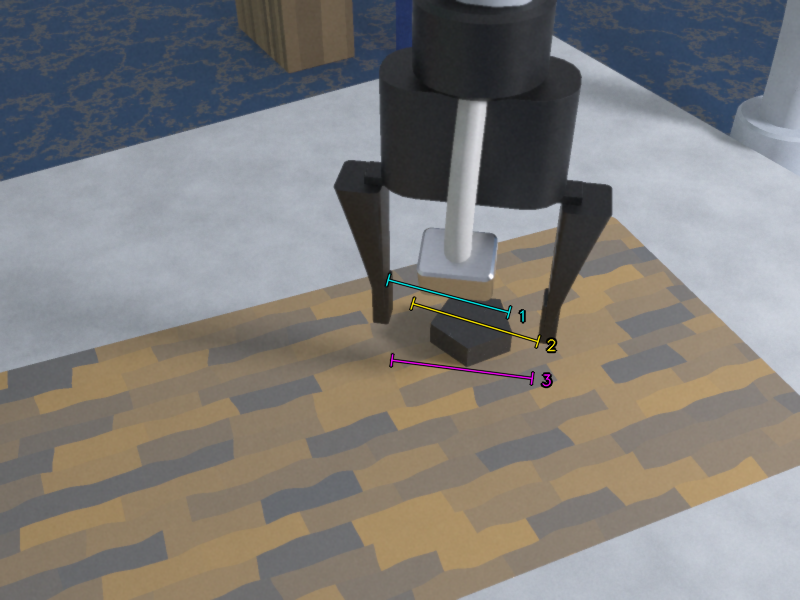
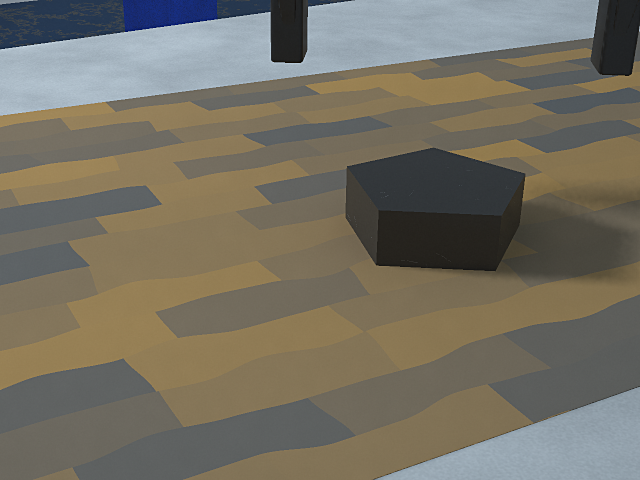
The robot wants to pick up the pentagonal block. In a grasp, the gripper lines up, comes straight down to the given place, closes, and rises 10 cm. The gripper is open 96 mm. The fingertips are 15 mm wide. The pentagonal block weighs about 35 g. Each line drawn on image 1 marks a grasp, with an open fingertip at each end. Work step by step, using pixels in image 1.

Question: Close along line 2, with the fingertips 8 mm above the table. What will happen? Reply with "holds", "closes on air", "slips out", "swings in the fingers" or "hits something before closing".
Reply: Open fingertips: [412, 303] and [537, 341]
Way in: clear.
The fingers overlap it by 10 mm from their tips.
Width at the pads: 52 mm
Once gripped, the pads press on it about 20° from head-on.
Weight: about 35 g
Center of mass: [471, 328], 8 mm horizontally from the middle of where it's gripped
The pads can hold that.
Answer: holds
